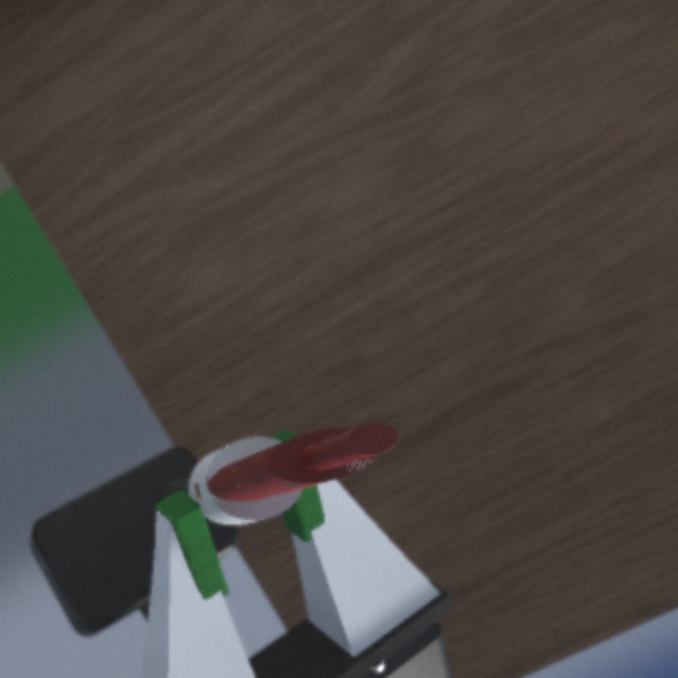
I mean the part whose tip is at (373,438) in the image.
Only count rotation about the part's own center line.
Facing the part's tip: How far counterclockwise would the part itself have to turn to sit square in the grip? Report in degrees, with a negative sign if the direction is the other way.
18
